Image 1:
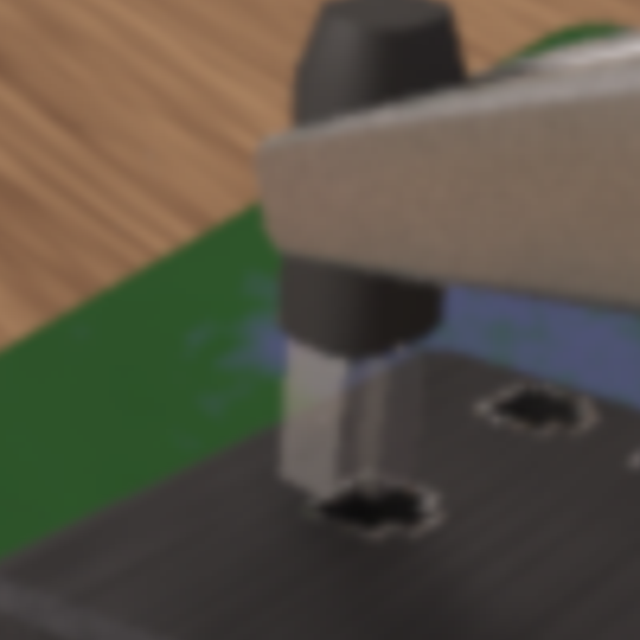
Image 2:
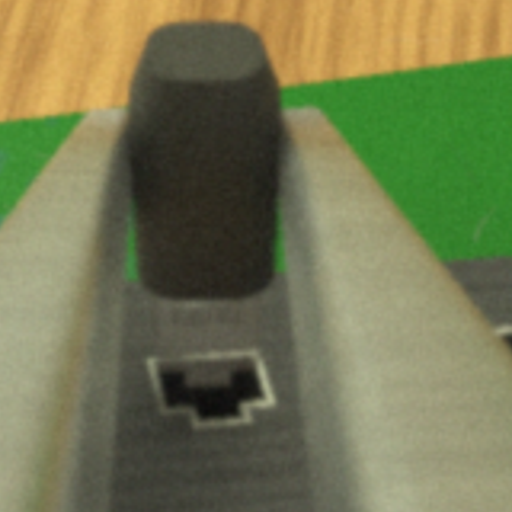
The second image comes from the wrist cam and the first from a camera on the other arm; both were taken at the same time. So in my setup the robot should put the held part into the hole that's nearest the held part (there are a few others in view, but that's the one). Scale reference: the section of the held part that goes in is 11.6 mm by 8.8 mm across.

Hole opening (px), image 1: (370, 503)
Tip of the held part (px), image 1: (347, 470)
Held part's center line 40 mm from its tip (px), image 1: (382, 64)
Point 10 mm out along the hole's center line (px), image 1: (386, 404)
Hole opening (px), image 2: (210, 382)
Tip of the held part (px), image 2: (207, 350)
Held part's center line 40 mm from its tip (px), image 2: (204, 90)
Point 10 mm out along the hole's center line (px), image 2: (222, 325)
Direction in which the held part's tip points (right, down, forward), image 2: [-0.06, 0.82, 0.56]
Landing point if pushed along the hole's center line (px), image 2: (204, 364)
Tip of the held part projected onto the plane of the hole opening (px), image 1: (343, 495)

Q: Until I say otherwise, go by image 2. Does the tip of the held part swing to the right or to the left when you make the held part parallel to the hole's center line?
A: Left

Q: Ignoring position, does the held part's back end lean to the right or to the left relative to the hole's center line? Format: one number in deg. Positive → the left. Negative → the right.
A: 8

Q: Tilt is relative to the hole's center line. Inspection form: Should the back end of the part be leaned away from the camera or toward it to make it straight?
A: The back end should be leaned 3° away from the camera.

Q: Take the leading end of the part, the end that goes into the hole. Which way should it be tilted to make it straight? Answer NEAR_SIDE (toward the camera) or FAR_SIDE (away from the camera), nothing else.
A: NEAR_SIDE

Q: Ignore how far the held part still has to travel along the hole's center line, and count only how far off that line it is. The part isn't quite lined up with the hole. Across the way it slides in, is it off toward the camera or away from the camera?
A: away

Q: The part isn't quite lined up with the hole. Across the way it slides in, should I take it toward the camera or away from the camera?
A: toward

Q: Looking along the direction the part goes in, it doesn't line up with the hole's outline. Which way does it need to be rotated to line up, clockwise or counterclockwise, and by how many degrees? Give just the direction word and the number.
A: counterclockwise 12
